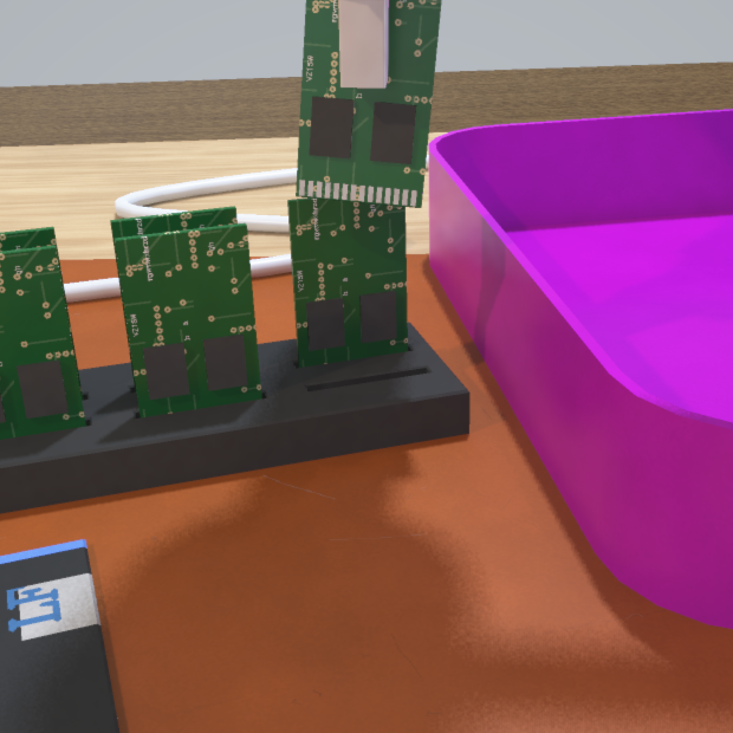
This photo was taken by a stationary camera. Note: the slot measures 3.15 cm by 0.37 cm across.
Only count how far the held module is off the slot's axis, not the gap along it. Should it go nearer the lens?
Yes
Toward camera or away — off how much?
1.7 mm away from the camera.
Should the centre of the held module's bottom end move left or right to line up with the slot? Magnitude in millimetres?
0.9 mm right
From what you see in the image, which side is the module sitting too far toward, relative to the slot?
The left
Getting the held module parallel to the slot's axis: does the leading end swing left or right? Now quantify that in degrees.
6° right
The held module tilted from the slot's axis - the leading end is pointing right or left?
Left
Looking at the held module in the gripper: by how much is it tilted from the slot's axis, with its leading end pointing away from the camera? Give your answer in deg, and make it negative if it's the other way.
-5
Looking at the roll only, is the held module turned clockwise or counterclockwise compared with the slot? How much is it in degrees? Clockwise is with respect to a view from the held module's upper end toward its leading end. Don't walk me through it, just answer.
21° clockwise
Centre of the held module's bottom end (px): (358, 201)
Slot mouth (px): (368, 378)
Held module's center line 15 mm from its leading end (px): (363, 136)
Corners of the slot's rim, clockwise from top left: (305, 384), (425, 366), (430, 371), (309, 390)
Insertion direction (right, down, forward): [0.04, 0.89, 0.45]
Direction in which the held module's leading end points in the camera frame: [-0.07, 0.93, 0.37]
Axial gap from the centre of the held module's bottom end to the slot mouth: 44.8 mm
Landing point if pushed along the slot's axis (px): (365, 375)
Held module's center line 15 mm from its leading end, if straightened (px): (356, 137)
